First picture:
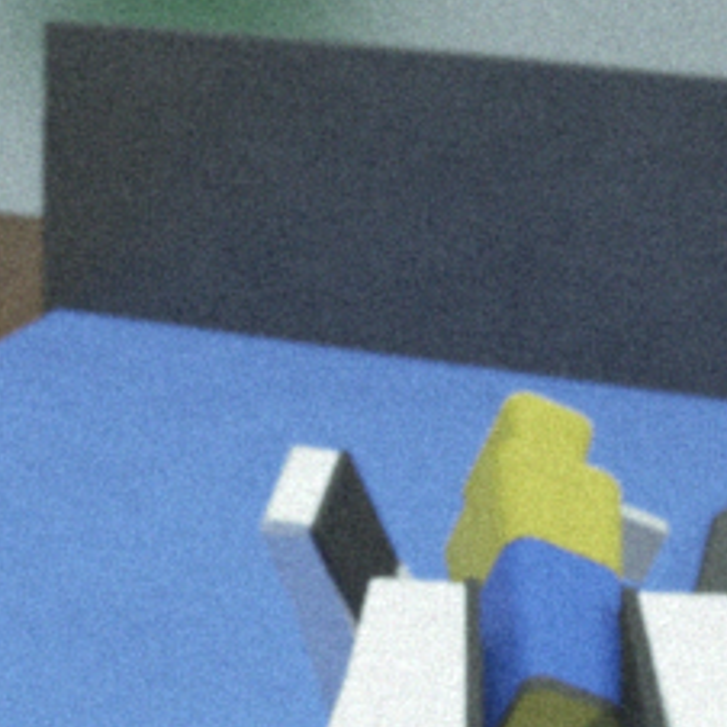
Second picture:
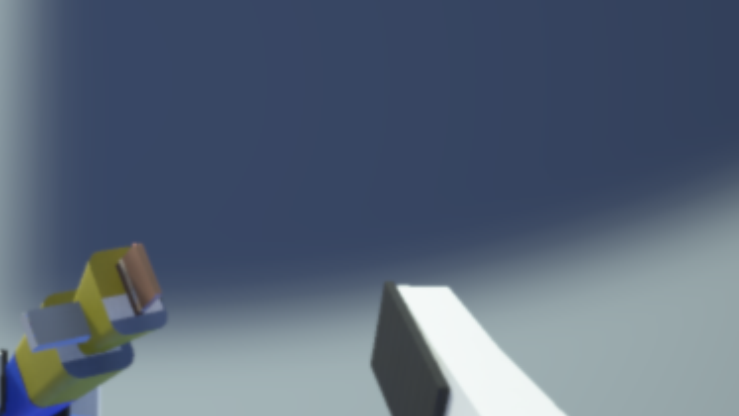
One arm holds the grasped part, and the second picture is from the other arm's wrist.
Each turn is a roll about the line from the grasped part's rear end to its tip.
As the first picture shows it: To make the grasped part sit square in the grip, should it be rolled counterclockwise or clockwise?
counterclockwise

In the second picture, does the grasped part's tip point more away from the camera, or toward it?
toward

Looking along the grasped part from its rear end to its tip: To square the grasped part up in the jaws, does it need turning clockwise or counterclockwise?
counterclockwise
